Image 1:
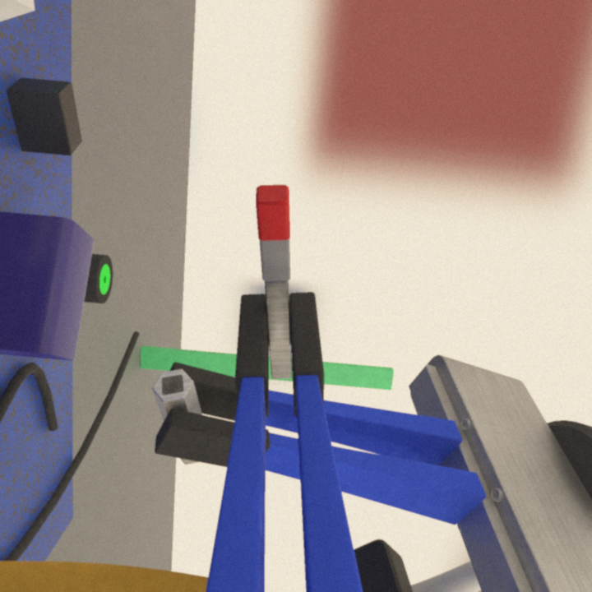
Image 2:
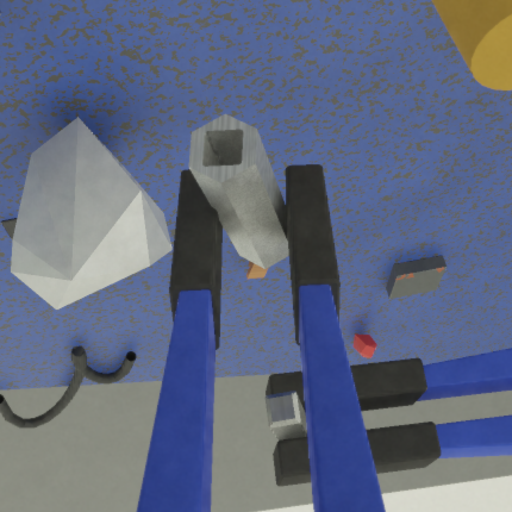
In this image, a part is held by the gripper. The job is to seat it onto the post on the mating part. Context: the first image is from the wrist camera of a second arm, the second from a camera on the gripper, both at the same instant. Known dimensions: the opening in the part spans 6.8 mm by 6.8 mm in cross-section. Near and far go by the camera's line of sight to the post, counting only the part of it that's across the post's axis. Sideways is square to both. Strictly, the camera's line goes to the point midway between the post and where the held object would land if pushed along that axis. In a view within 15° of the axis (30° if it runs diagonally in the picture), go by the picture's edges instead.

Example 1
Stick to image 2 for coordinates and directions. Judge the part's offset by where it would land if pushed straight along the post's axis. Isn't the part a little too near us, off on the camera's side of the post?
No
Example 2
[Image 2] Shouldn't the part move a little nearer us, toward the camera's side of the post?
Yes
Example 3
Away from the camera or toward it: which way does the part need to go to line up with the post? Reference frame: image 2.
toward
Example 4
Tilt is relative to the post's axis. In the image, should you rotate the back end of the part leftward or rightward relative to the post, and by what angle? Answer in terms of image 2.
Rightward, 2.7°
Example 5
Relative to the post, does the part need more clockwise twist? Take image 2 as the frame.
No.
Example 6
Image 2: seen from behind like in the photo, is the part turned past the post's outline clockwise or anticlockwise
clockwise
